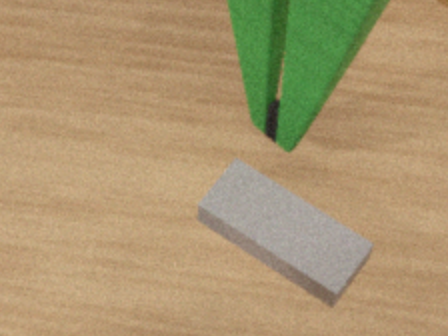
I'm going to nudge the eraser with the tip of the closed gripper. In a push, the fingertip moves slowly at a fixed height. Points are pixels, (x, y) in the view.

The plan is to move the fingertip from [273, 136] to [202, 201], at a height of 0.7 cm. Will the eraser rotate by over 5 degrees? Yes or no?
Yes
